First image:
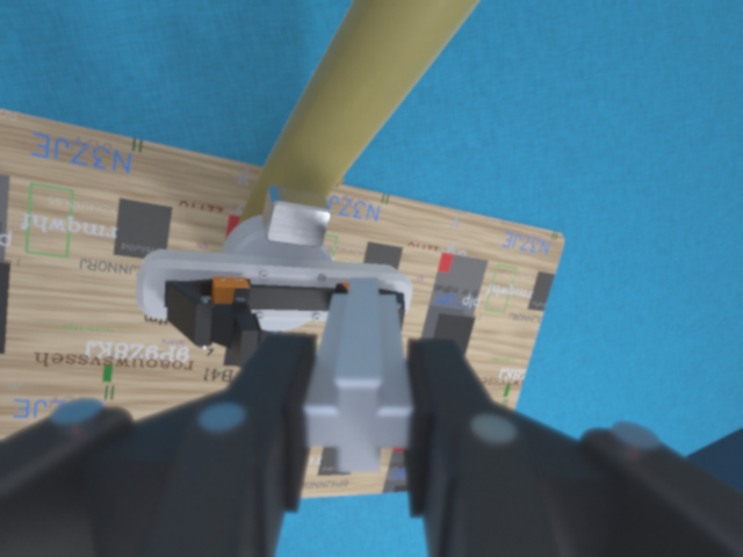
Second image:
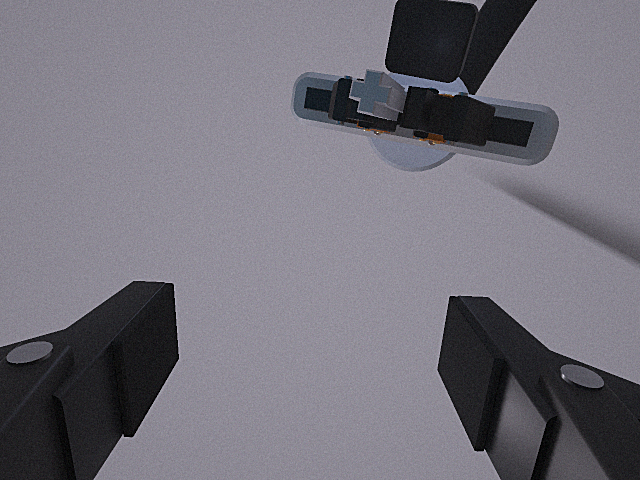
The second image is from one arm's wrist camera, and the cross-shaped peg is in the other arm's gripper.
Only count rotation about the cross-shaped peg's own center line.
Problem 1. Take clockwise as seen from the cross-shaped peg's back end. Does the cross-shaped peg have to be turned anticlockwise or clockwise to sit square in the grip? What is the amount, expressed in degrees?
2° clockwise
